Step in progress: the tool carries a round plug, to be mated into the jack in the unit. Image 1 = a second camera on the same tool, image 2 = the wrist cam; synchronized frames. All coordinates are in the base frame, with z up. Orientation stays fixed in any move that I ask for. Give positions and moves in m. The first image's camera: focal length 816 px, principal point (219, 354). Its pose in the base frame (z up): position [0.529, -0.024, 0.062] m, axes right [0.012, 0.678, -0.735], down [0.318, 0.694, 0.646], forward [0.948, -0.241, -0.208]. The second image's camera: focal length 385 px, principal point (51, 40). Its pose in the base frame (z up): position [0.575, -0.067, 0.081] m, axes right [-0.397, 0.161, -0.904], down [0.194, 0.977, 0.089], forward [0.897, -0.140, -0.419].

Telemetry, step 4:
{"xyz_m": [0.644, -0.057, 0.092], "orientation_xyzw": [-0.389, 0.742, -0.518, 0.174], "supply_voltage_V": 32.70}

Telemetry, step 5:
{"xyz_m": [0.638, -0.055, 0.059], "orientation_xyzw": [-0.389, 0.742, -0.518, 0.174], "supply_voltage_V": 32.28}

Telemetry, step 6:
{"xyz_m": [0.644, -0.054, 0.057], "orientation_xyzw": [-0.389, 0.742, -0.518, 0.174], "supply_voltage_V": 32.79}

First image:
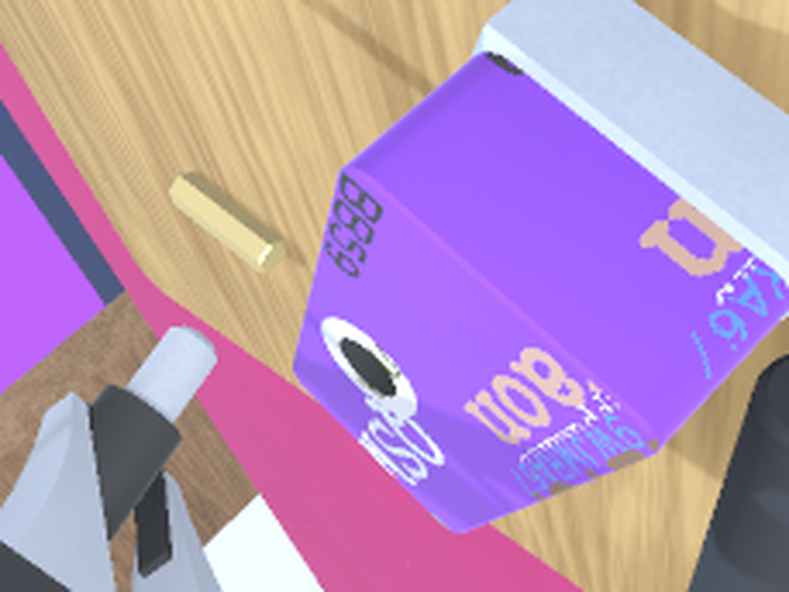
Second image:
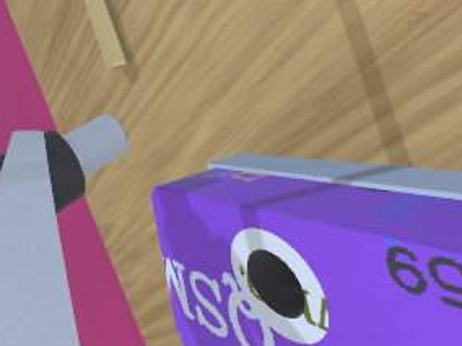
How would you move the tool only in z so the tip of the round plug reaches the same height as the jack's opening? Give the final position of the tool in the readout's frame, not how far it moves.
[0.644, -0.054, 0.050]
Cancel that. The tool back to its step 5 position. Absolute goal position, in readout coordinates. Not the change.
[0.638, -0.055, 0.059]
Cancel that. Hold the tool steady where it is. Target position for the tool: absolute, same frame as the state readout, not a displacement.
[0.644, -0.054, 0.057]
